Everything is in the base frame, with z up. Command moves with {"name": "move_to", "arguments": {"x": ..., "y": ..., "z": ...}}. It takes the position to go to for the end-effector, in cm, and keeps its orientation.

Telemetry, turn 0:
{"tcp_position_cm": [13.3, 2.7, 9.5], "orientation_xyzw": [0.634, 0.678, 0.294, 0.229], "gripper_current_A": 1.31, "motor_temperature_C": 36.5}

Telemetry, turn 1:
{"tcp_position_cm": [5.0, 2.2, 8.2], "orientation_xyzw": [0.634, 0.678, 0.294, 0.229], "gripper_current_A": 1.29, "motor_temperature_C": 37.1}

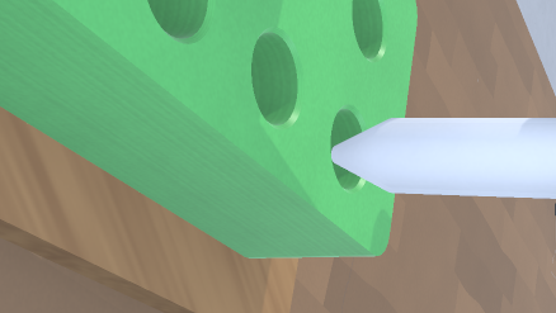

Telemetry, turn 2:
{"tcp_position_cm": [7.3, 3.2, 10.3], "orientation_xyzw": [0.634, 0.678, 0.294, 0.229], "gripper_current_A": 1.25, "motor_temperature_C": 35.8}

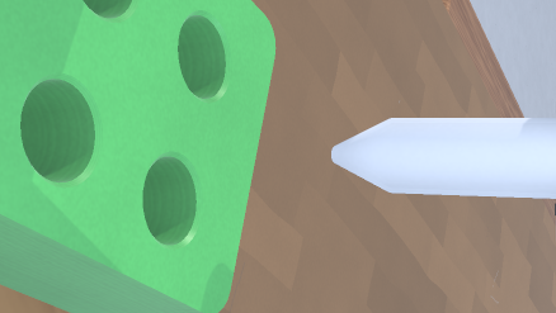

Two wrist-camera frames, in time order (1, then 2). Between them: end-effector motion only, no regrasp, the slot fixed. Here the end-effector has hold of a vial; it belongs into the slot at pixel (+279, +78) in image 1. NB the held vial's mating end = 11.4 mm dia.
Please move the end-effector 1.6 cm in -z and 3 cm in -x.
{"name": "move_to", "arguments": {"x": 4.3, "y": 3.2, "z": 8.7}}

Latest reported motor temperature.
35.8 C
